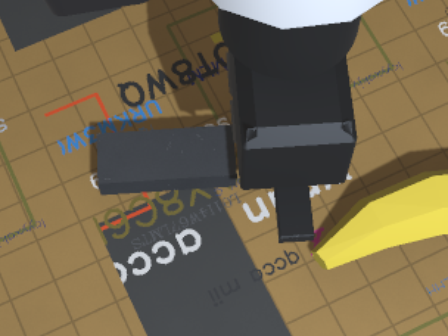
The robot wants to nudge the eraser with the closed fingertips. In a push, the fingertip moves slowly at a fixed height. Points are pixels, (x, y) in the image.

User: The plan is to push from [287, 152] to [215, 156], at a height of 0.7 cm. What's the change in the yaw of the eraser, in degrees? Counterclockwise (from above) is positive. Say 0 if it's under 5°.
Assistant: 0
